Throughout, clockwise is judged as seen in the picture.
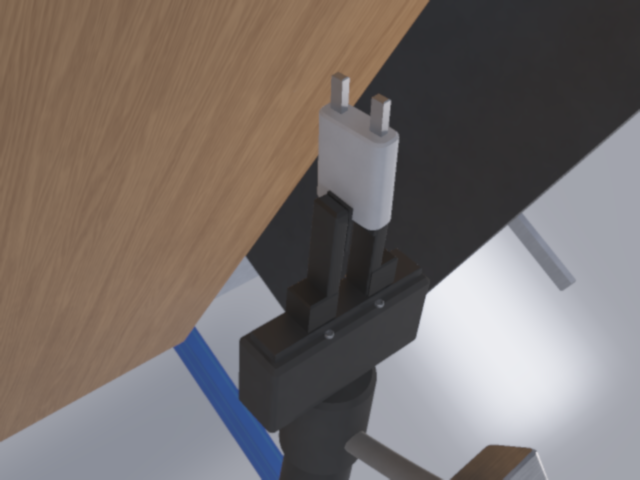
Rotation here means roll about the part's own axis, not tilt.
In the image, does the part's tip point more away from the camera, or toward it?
toward

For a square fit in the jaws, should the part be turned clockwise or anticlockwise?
clockwise
